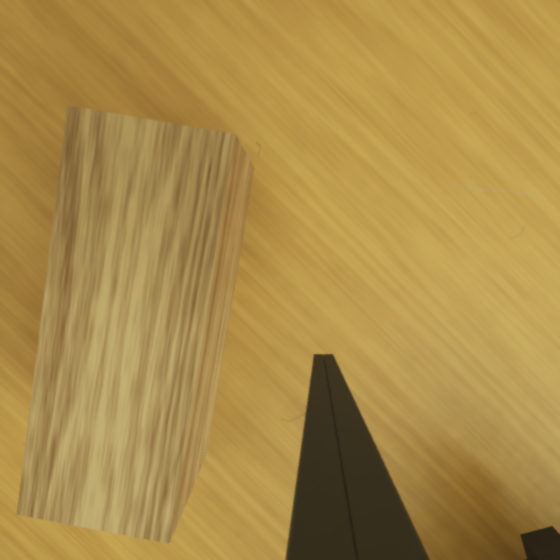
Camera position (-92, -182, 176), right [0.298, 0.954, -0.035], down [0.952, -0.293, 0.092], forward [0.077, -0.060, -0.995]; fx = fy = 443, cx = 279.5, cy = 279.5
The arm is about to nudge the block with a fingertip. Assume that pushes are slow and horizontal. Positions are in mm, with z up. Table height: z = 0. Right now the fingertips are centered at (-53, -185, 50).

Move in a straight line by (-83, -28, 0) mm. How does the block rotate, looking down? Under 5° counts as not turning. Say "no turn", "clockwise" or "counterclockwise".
counterclockwise

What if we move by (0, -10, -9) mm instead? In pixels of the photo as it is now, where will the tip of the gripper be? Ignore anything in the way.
(291, 370)

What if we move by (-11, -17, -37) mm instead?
(265, 326)
